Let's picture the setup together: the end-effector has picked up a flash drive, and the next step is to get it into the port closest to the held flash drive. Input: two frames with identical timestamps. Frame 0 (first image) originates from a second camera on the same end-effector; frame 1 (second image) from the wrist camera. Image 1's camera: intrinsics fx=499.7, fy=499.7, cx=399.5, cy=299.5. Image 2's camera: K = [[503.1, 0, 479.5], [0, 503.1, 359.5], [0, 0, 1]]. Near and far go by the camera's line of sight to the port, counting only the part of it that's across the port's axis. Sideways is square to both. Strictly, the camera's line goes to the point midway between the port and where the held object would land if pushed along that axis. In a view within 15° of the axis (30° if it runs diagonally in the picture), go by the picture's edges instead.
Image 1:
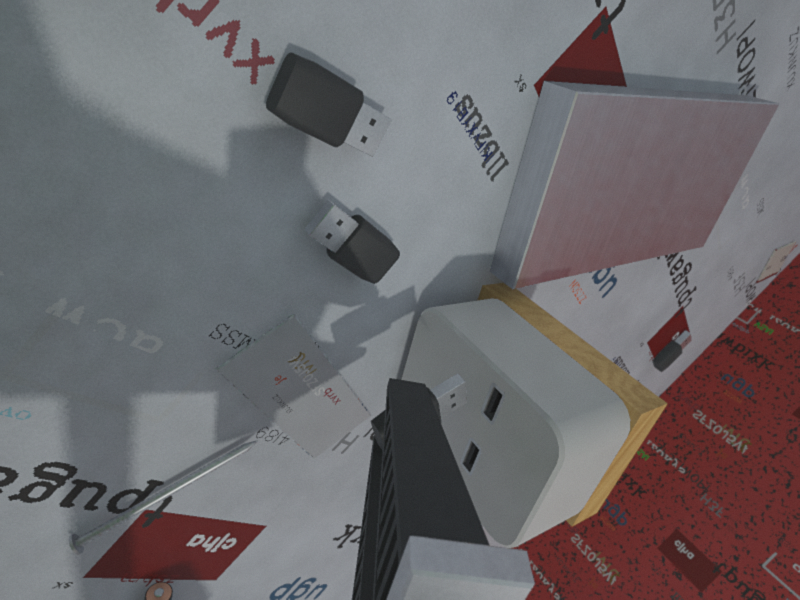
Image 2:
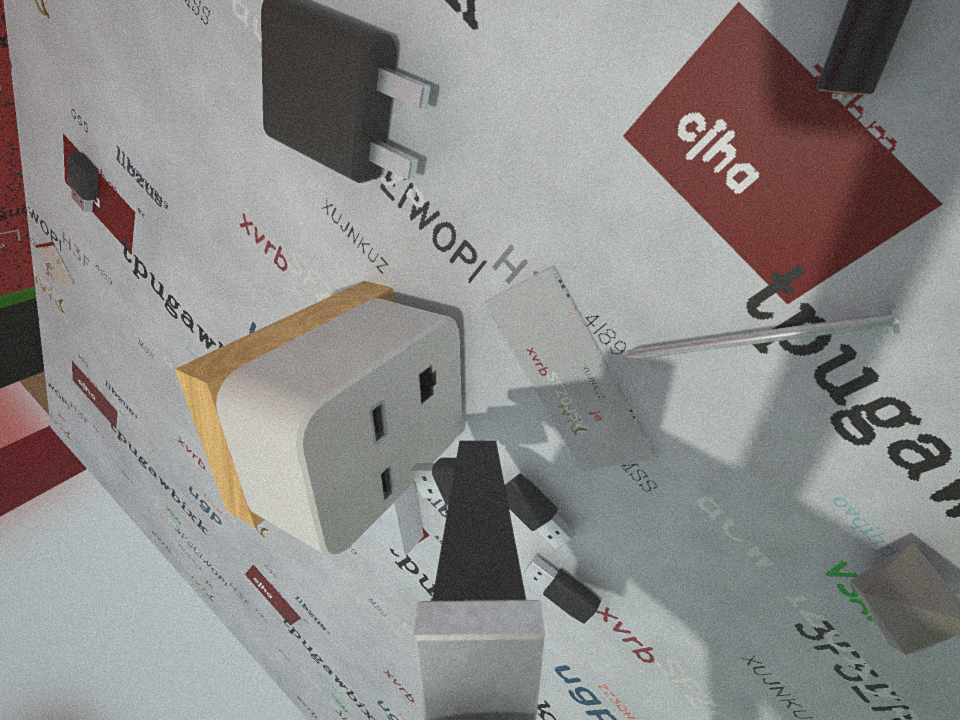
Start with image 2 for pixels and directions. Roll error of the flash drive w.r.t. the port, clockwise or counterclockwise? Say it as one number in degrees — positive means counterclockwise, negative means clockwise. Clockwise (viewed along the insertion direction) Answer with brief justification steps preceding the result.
Across its leading end, its midline runs from [412, 466] to [425, 494]
Matched to the port, that would run from [412, 466] to [425, 494]
So it's rolled about 0°
So: 0
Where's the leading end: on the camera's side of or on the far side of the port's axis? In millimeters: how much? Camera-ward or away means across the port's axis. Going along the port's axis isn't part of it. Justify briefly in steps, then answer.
Image 2: leading end at [419, 480], port at [387, 483]
Image 1: leading end at [462, 388], port at [492, 403]
Let g be the gap along the axis, d the offset away from image 2's camera, and s the offset downward in image 2
s ≈ -5.4 mm
In image 2 it looks 9.8 mm out along the axis: 0.86 g + 0.52 d + 0.01 s = 9.8
In image 1 it looks -7.9 mm across the axis (down is positive): -0.97 d + 0.26 s = -7.9
Solving: g = 7.4 mm, d = 6.7 mm
So: Far side, 6.7 mm
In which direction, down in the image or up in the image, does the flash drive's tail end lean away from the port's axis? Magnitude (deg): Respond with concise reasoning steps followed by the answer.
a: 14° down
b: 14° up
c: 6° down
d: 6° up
Leading end at [419, 480]
10 mm back along its center line: [440, 481]
If it were straight, that would be at [442, 490]
The difference has a component of 7.5 px up in the image
At about 3.02 px/mm, that's 7.5 / 3.02 = 2.5 mm
Its tail end leans asin(2.5 / 10) = 14° that way, so its leading end points down in the image
So: b
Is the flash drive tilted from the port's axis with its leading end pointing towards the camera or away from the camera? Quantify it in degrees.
Away, 19°
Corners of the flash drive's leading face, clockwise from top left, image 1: [457, 372], [465, 381], [467, 402], [459, 394]
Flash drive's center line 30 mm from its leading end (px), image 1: [387, 433]
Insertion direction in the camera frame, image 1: [0.83, -0.11, 0.55]
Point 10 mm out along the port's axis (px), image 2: [410, 494]
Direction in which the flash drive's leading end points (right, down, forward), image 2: [-0.79, 0.11, 0.61]
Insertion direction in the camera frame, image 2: [-0.86, -0.25, 0.44]
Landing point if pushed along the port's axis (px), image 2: [402, 472]
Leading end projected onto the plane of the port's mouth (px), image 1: [479, 383]
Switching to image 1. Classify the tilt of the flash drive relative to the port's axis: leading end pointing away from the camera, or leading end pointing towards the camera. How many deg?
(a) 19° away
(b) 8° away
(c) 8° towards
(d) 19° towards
d
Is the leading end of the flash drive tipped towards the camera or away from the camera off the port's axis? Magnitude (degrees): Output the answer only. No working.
Towards, 19°
